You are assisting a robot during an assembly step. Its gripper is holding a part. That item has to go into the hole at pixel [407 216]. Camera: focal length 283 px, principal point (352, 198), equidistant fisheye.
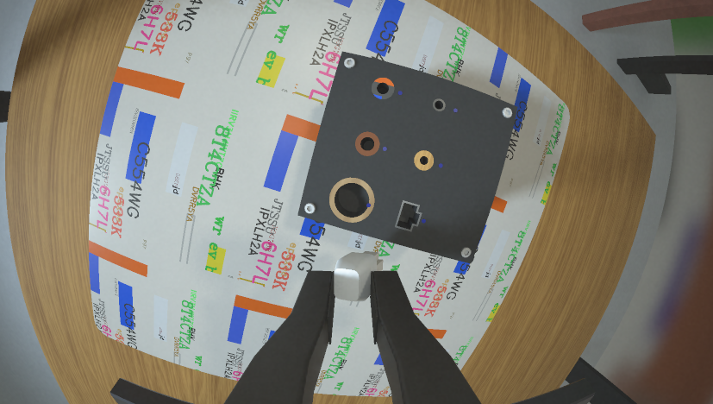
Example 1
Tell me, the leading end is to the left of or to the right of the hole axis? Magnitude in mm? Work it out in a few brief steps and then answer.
Leading end at (371, 263), hole at (407, 216)
Gap along the axis ≈ 7.9 mm
Pushed straight in, it lands at (372, 257)
Its miss has a component of 40.6 px left
Scale that way ≈ 2.03 px/mm
Offset = 40.6 / 2.03 = 20.0 mm
Answer: left, 20.0 mm
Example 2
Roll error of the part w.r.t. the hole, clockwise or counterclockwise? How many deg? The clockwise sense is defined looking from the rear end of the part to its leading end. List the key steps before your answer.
Across its leading end, its midline runs from (363, 262) to (380, 264)
Matched to the hole, that would run from (363, 260) to (380, 266)
So it's rolled about 15° counterclockwise
Answer: counterclockwise, 15 degrees
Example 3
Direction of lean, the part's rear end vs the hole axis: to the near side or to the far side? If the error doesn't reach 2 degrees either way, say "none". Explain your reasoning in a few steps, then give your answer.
Leading end at (371, 263)
30 mm back along its center line: (348, 283)
If it were straight, that would be at (370, 292)
The difference has a component of 9.8 px to the near side
At about 2.36 px/mm, that's 9.8 / 2.36 = 4.2 mm
Its rear end leans asin(4.2 / 30) = 8° that way, so its leading end points to the far side
Answer: near side
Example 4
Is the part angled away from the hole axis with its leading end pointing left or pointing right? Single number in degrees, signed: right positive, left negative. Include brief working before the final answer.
Leading end at (371, 263)
30 mm back along its center line: (348, 283)
If it were straight, that would be at (370, 292)
The difference has a component of 20.5 px left
At about 2.63 px/mm, that's 20.5 / 2.63 = 7.8 mm
Its rear end leans asin(7.8 / 30) = 15° that way, so its leading end points right
Answer: +15
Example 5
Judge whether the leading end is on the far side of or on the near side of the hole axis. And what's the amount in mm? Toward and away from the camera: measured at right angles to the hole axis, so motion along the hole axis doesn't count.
far side, 18.4 mm
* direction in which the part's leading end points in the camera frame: [0.36, -0.04, 0.93]
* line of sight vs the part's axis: 23 degrees
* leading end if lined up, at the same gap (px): (409, 219)
